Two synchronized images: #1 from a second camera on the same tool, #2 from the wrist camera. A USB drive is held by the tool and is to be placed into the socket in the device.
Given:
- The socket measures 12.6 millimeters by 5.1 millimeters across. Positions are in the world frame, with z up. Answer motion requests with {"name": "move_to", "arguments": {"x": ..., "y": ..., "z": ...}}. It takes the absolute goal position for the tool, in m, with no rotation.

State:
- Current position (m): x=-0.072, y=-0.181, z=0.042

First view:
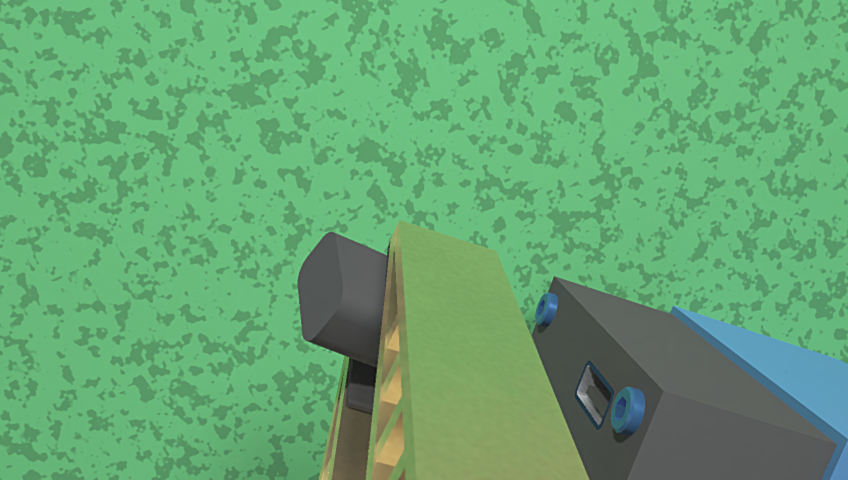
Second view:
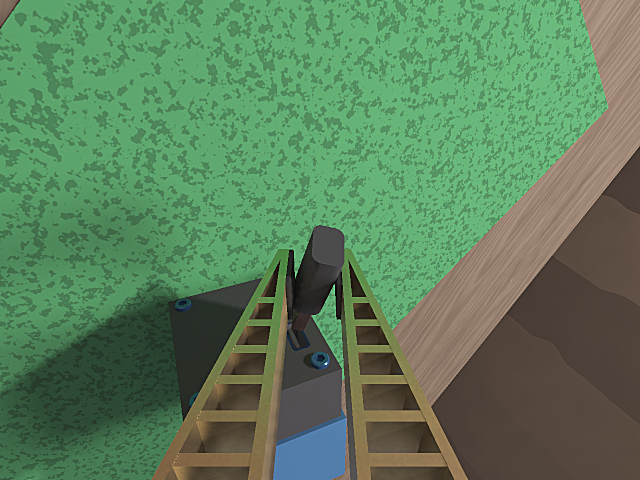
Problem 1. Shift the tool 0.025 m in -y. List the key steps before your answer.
Now at x=-0.072, y=-0.181, z=0.042
Move by x=0.000, y=-0.025, z=0.000
x: -0.072 + 0.000 = -0.072
y: -0.181 - 0.025 = -0.206
z: 0.042 + 0.000 = 0.042
Answer: {"name": "move_to", "arguments": {"x": -0.072, "y": -0.206, "z": 0.042}}
